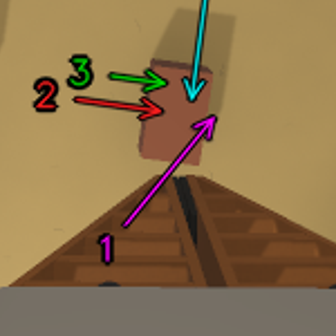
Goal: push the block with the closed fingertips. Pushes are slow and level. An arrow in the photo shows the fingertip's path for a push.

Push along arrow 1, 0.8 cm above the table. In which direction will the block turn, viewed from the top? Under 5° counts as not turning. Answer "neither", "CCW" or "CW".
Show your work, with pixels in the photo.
The push goes from (125, 225) to (212, 118).
In the photo, it goes mostly up.
The center of mass is at (174, 111).
The push's line passes right of the center of mass.
Pushing up, right of the center of mass, turns it counterclockwise.
Answer: CCW
